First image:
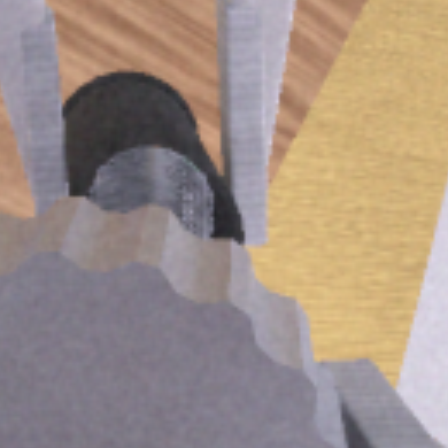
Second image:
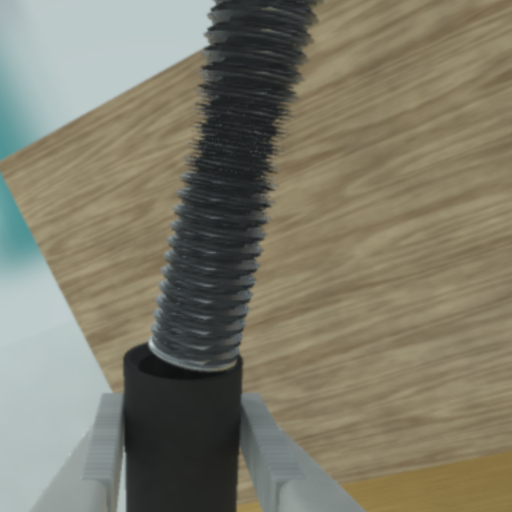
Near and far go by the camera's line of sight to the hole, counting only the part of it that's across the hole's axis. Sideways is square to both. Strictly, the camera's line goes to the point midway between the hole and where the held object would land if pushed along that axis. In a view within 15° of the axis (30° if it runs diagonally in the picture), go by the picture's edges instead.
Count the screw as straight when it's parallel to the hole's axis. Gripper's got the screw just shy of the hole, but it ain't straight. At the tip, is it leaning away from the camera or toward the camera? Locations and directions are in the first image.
Away
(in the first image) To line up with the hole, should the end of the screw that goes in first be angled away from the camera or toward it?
toward
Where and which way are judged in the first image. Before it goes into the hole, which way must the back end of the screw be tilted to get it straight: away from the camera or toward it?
The back end must be tilted 5° away from the camera.
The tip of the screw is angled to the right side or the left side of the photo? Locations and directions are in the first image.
It is angled to the right side.
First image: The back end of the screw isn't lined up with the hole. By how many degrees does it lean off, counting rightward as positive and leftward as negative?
-9°
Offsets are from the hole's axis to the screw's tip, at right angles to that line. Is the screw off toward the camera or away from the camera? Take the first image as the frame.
toward the camera
